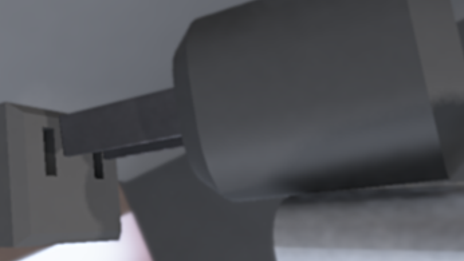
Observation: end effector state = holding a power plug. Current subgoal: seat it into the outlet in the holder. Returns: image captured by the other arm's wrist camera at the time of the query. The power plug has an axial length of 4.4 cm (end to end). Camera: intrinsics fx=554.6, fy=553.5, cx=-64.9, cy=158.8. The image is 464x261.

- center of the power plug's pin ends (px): [83, 139]
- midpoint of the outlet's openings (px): [74, 154]
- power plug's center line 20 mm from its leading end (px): [216, 111]
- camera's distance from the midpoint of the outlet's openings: 9.3 cm
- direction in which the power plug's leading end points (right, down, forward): [-0.72, 0.16, 0.68]
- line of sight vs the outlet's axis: 55°
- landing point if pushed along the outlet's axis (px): [71, 141]
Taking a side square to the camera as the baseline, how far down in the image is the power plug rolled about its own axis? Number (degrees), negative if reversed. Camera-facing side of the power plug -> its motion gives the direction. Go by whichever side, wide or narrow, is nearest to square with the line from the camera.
-9
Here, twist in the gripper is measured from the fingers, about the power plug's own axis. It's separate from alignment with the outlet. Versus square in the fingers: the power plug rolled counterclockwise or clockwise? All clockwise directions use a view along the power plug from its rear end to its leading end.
clockwise
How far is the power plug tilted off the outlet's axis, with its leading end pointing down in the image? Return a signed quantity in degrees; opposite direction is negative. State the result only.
1
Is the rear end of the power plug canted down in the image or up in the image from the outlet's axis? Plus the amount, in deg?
1° up
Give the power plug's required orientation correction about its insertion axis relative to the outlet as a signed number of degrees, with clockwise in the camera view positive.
2°
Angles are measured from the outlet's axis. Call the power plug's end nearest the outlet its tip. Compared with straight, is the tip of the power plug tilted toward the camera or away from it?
The tip is tilted 7° toward the camera.
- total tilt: 7°
